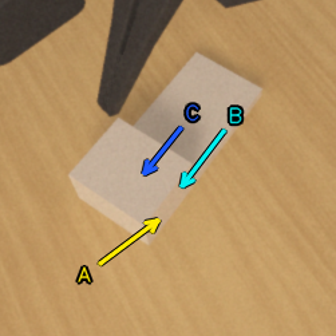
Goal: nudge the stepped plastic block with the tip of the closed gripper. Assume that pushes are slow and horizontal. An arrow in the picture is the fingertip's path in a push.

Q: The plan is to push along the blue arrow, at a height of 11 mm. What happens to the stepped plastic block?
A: It slides along with almost no turn.
